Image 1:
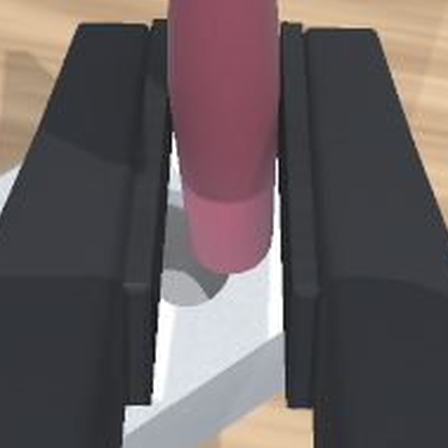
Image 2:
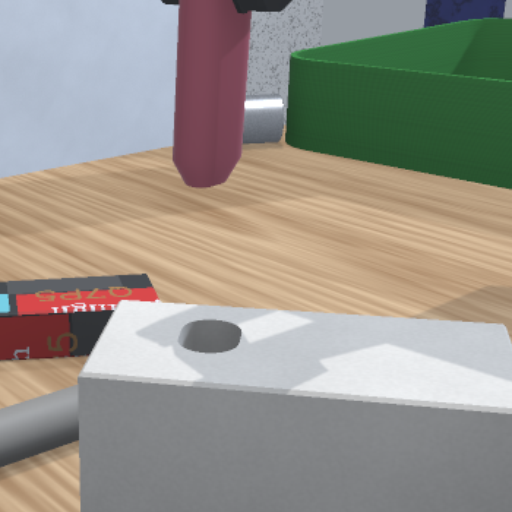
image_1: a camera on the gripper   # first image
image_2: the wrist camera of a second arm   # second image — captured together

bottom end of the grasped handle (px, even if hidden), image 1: (231, 222)
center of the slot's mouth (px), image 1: (176, 246)
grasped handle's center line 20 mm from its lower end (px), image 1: (228, 150)
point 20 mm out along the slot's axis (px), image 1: (174, 191)
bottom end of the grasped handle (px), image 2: (205, 181)
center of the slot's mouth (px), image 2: (210, 335)
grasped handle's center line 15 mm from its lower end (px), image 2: (210, 88)
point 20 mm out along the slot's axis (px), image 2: (214, 217)
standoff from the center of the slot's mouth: 23.9 mm
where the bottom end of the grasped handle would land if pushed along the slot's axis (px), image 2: (201, 319)
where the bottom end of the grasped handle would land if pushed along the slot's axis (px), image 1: (225, 285)
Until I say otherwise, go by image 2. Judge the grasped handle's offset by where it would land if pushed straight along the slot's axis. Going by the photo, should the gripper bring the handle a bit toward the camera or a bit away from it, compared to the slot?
A bit toward the camera, 6.9 mm.
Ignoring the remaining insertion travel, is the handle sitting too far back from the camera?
Yes.
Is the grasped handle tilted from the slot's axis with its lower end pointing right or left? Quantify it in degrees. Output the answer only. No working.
1.4° left
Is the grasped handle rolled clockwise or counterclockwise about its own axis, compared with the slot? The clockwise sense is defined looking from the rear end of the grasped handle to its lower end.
clockwise
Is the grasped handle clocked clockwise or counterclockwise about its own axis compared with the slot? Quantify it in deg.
34.5° clockwise
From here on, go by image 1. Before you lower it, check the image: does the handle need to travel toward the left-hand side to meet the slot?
Yes
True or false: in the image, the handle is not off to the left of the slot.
True
